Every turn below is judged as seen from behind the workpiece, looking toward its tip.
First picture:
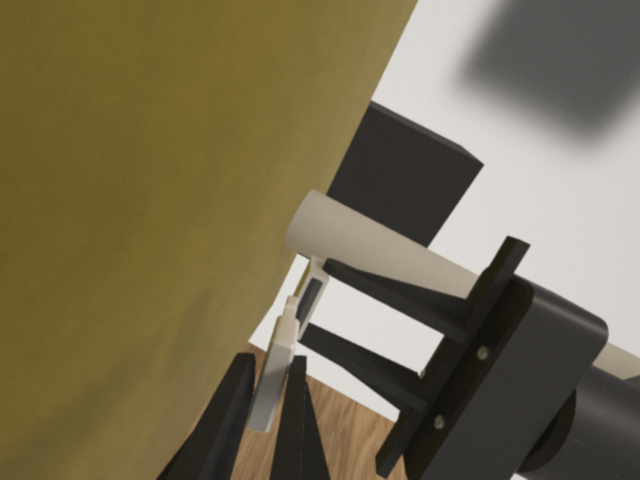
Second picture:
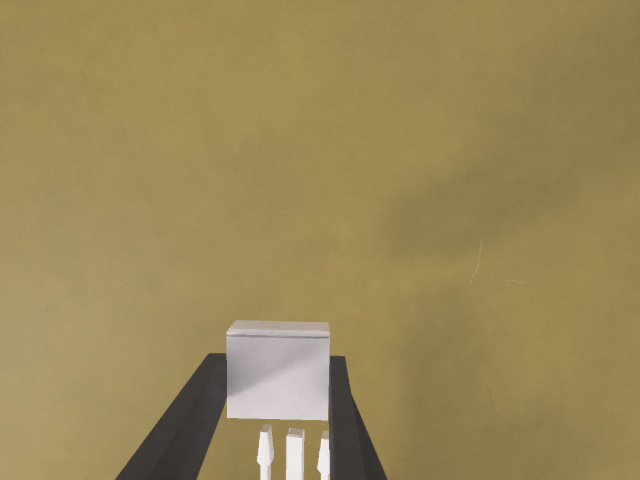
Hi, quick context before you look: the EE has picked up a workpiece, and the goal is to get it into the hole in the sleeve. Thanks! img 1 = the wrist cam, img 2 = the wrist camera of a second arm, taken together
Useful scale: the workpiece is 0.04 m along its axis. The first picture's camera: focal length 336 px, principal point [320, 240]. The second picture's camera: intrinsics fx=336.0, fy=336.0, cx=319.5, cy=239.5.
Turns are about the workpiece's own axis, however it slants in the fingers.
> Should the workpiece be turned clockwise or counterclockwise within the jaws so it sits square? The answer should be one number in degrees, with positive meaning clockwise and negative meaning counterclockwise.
-15
